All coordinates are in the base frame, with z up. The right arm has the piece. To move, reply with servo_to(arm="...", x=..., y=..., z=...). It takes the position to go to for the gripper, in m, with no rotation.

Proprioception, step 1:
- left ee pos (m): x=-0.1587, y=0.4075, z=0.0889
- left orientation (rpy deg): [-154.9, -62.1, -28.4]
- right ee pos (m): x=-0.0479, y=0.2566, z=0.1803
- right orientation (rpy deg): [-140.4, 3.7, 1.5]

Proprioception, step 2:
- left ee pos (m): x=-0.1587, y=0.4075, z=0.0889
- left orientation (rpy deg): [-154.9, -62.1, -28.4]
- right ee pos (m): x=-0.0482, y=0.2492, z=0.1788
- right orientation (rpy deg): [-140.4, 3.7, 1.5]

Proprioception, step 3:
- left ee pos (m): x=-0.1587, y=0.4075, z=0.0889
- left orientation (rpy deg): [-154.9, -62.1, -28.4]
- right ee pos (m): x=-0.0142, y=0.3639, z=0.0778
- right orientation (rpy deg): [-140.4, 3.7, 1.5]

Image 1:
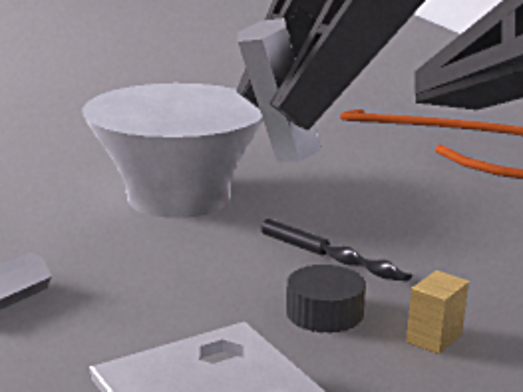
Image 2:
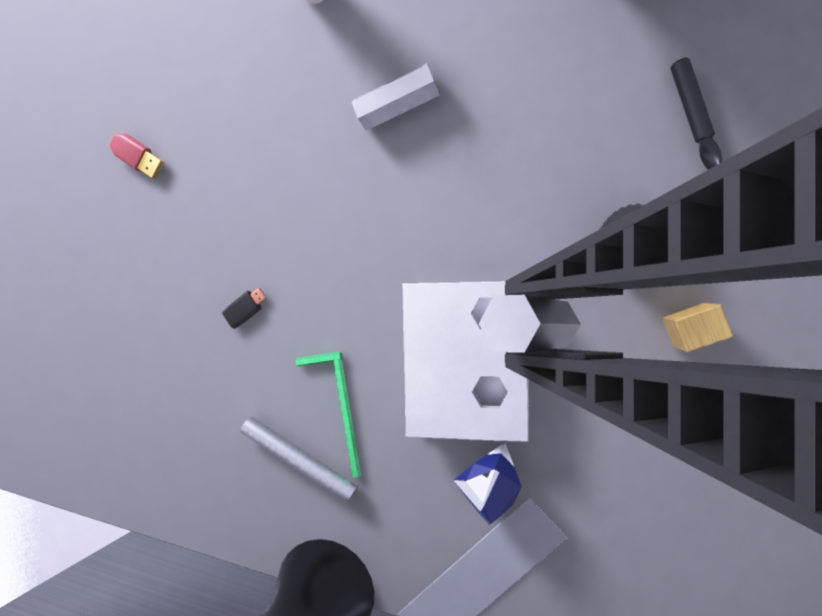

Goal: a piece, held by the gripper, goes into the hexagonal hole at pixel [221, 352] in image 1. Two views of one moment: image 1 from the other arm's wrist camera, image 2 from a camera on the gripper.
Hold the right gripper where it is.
servo_to(arm="right", x=-0.0142, y=0.3639, z=0.0778)

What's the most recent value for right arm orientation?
[-140.4, 3.7, 1.5]
